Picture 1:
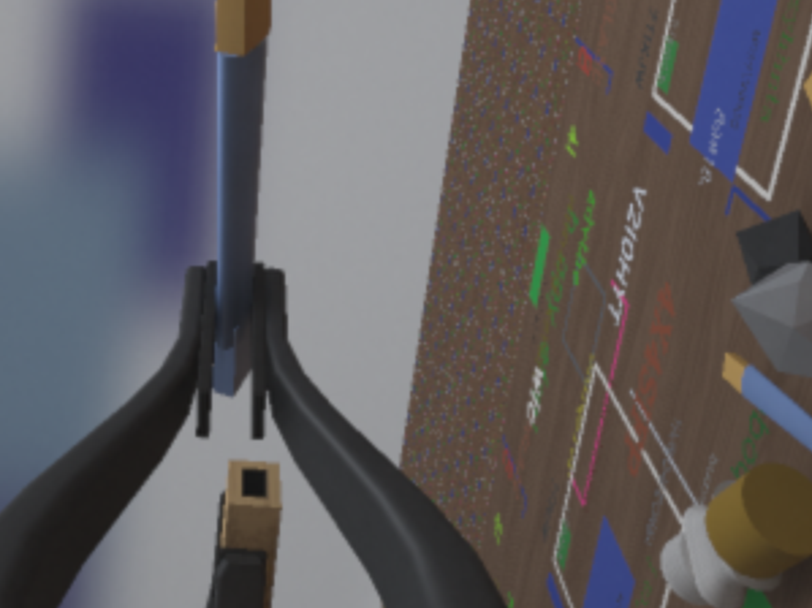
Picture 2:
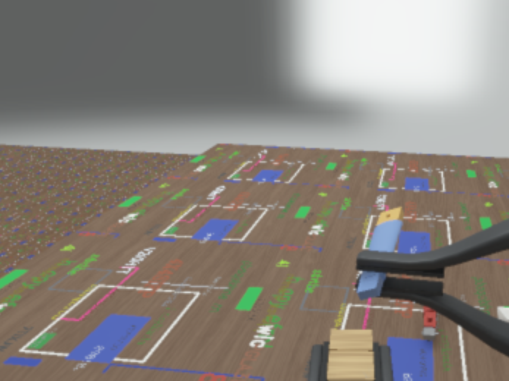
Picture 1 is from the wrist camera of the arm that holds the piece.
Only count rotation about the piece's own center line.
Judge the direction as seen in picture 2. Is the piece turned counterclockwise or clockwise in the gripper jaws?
counterclockwise
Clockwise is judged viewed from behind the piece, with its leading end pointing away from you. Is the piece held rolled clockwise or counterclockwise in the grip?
clockwise
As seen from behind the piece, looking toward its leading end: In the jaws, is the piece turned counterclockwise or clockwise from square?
clockwise
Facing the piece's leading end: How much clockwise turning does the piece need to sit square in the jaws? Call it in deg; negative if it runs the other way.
22
